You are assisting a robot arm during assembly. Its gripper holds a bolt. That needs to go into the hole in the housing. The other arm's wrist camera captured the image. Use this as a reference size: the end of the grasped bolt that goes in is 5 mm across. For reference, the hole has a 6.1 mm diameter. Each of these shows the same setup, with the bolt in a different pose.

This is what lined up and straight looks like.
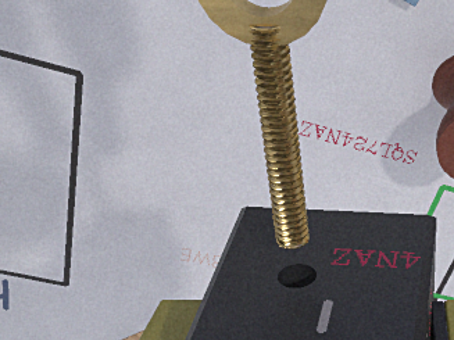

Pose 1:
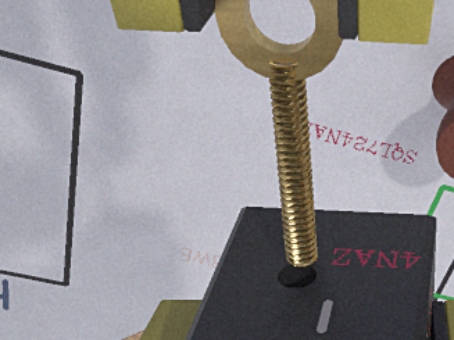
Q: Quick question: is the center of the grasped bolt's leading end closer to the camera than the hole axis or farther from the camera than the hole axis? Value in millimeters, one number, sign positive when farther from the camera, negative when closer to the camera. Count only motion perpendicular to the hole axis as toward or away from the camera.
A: 3

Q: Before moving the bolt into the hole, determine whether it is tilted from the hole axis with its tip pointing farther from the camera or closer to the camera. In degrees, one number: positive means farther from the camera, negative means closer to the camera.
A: 0

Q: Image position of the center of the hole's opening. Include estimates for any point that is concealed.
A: (297, 275)

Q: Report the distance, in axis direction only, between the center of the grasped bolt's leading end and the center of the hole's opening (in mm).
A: 1 mm

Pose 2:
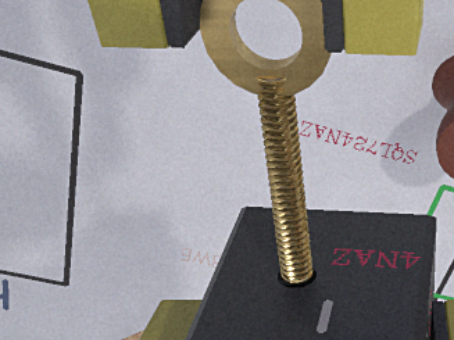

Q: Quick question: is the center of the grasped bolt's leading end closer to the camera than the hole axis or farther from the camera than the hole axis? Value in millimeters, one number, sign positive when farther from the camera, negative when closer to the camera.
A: 0

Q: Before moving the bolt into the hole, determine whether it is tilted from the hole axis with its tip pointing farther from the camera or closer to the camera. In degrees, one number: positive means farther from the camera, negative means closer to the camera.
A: 0

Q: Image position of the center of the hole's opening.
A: (297, 275)

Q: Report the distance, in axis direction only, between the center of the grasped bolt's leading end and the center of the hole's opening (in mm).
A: 0 mm
